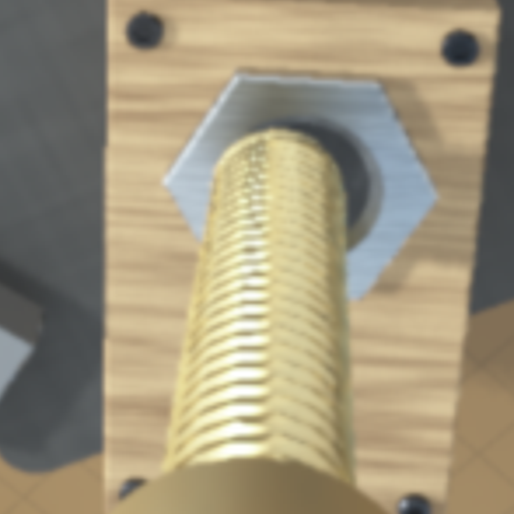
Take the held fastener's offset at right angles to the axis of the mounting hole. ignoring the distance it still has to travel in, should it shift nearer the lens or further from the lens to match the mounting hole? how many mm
further from the lens, 0.9 mm
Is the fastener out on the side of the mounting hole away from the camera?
No
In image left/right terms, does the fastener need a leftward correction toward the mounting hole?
No
